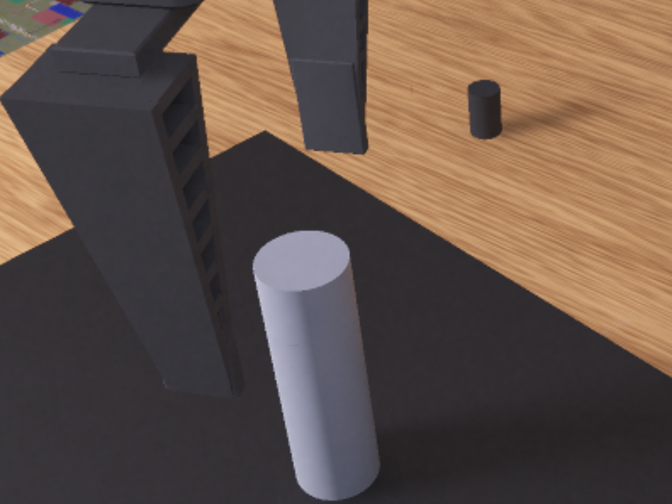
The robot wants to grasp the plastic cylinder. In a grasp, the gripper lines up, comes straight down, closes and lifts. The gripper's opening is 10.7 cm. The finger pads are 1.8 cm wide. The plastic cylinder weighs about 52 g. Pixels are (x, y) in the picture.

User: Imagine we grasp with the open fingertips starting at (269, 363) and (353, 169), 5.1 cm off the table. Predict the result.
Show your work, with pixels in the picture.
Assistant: Way in: a finger hits the plastic cylinder at (276, 279).
Answer: A finger hits the plastic cylinder on the way in.
